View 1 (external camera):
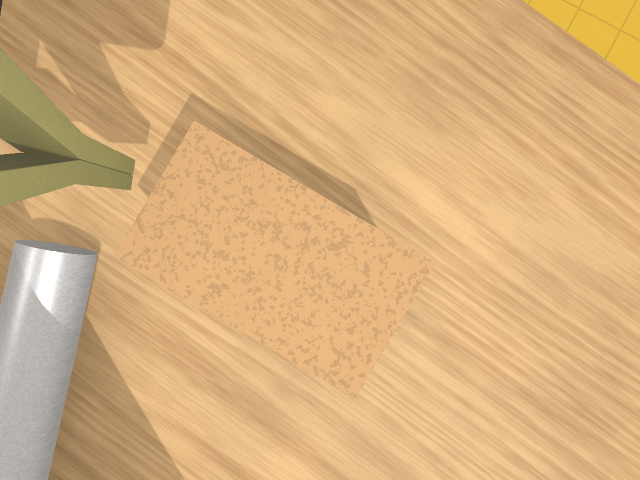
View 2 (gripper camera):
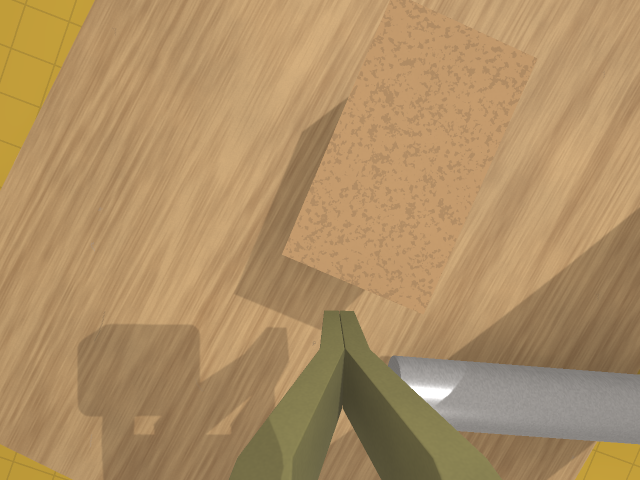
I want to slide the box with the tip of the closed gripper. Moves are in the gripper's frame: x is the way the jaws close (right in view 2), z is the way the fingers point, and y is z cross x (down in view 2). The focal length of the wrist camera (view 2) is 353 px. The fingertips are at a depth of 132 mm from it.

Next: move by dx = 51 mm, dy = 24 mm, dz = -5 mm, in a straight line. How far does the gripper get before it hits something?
All the way
